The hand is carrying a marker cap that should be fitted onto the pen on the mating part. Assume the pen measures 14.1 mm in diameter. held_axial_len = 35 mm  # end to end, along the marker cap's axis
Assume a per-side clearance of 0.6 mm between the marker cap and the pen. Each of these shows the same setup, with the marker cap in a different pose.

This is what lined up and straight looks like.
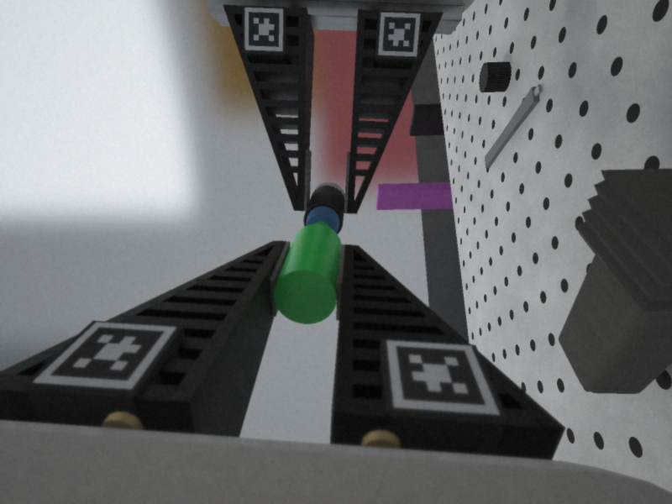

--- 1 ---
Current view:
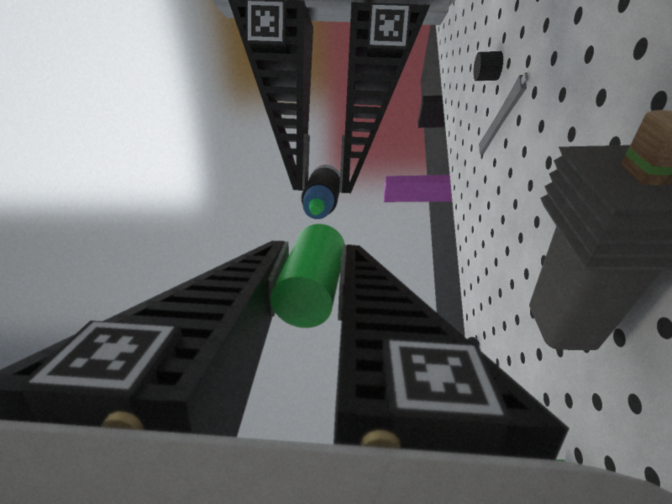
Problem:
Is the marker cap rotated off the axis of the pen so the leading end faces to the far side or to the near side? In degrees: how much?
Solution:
Near side, 3 deg
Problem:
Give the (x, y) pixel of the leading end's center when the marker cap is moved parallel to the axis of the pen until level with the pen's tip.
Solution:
(328, 217)
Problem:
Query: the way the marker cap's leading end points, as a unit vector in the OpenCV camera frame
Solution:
[0.12, -0.48, 0.87]

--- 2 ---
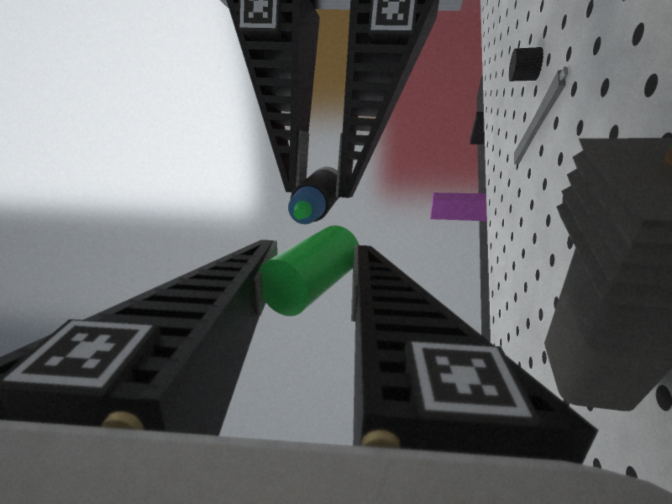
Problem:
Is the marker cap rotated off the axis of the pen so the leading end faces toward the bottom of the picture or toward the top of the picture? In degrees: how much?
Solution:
Down, 2 deg
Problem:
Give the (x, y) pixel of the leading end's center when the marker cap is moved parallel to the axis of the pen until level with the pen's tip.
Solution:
(342, 240)
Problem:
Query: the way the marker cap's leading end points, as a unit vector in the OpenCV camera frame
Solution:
[0.47, -0.33, 0.82]

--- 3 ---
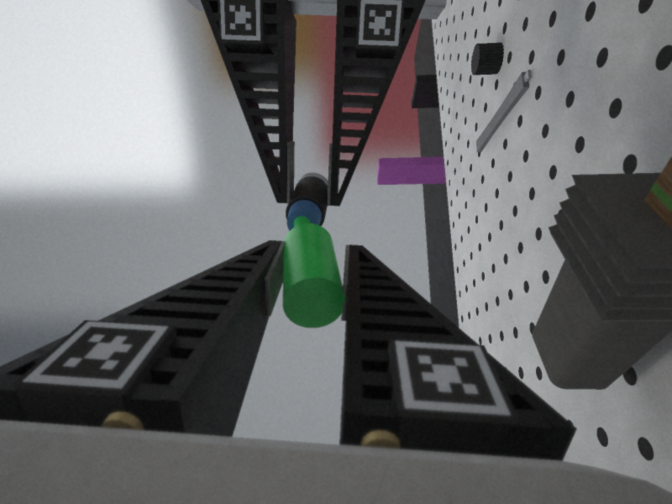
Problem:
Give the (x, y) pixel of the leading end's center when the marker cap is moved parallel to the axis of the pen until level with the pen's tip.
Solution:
(312, 230)
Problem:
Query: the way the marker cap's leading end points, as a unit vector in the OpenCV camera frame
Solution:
[-0.11, -0.49, 0.87]

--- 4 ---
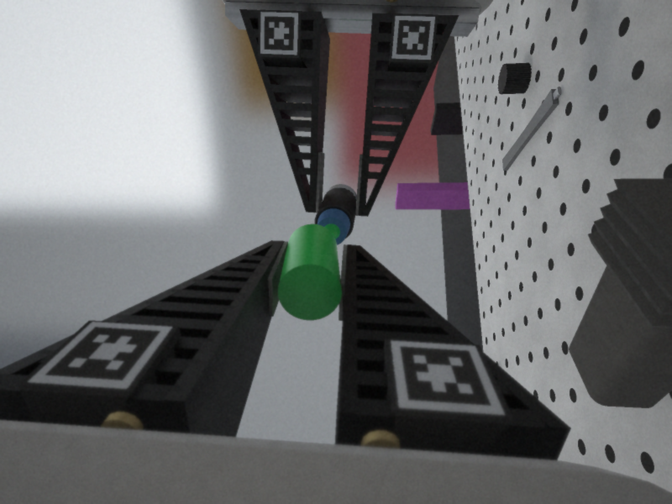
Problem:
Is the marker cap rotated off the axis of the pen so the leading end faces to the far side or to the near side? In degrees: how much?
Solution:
Far side, 5 deg
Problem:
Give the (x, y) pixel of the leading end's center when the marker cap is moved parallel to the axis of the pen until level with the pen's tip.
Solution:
(317, 234)
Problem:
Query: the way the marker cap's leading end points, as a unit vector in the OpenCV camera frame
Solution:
[-0.04, -0.38, 0.92]

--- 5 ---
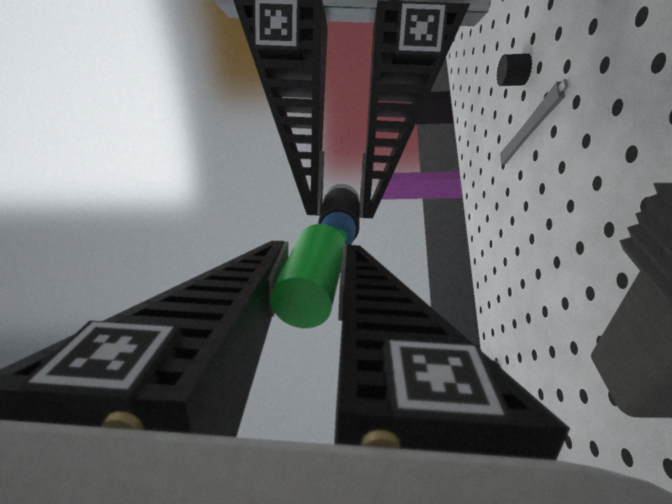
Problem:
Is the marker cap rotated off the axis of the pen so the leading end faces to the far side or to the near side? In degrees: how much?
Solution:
Near side, 3 deg
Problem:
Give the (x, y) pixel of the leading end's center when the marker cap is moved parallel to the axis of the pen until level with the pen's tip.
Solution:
(322, 242)
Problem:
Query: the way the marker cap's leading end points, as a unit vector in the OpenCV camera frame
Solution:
[0.13, -0.48, 0.87]

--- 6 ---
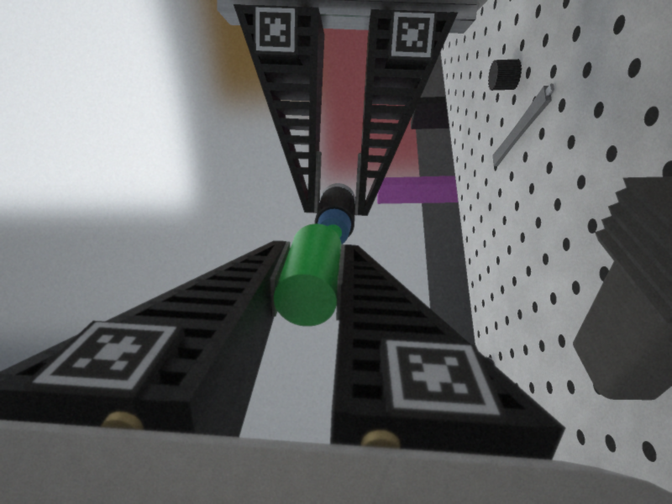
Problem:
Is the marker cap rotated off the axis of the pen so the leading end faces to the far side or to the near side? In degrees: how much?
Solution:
Near side, 1 deg
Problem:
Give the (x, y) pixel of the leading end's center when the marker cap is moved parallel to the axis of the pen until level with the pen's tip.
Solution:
(319, 235)
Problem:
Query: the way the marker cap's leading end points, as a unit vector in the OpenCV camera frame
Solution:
[0.05, -0.46, 0.89]

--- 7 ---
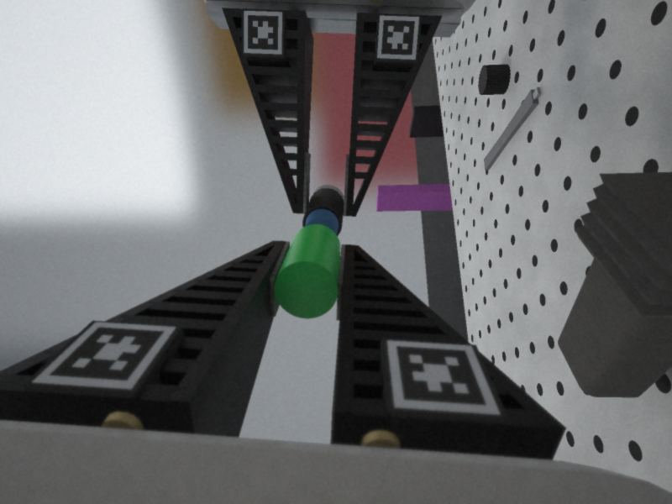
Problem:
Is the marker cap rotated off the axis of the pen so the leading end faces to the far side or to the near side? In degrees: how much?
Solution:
Far side, 4 deg
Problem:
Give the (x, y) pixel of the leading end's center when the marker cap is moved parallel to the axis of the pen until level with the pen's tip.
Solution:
(318, 236)
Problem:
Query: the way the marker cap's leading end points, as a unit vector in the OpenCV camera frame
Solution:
[0.03, -0.35, 0.93]
